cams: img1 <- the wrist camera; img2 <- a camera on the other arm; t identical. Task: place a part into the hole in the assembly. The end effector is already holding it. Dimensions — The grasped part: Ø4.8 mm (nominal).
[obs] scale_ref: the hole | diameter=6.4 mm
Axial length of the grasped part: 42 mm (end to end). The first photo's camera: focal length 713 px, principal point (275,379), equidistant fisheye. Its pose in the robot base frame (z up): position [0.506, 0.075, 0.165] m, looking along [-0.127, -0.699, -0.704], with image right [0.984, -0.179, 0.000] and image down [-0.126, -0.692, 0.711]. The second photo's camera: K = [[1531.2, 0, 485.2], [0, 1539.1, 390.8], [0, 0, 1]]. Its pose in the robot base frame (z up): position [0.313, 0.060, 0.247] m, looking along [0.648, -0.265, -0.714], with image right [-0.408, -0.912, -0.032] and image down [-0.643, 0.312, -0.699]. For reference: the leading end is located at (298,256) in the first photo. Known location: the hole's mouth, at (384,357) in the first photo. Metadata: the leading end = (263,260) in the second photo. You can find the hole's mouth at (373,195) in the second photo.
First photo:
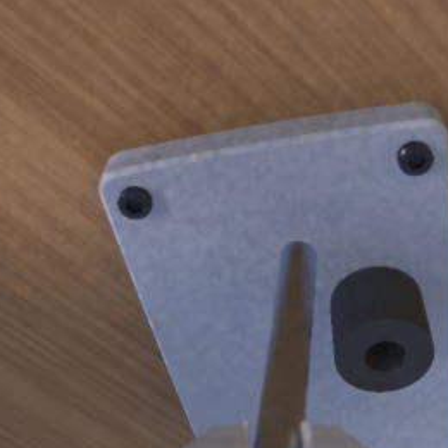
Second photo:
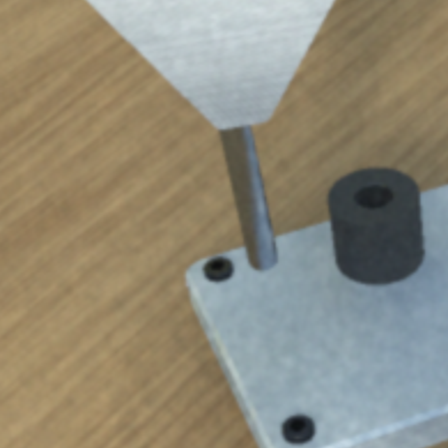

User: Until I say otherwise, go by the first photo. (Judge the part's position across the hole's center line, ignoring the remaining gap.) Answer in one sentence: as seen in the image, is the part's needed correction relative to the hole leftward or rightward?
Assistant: Its needed correction is rightward.
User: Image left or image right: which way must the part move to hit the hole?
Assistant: Image right
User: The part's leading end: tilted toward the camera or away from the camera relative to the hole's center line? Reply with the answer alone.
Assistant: away
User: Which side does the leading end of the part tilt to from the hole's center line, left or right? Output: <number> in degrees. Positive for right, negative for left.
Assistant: 5
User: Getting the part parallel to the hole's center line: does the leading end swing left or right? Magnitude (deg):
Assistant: left, 5 degrees
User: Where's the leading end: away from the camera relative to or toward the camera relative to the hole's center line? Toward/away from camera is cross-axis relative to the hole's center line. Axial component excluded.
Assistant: toward
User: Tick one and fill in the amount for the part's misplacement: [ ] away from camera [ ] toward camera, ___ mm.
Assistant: Toward camera, 22 mm
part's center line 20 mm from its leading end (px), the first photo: (288,357)
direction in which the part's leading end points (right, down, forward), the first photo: [0.08, -0.69, 0.72]
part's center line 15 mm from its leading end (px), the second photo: (248,190)
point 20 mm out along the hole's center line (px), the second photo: (363,95)
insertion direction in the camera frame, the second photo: [0.03, 0.70, 0.71]
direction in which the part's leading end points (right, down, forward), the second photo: [0.04, 0.63, 0.77]
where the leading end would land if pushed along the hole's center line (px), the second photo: (265,269)
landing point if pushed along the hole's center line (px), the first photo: (298,247)
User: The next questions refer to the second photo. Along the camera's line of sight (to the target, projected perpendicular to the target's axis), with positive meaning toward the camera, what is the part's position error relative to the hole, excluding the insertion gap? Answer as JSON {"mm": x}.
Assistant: {"mm": 15}
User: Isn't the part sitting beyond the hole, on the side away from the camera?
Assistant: No
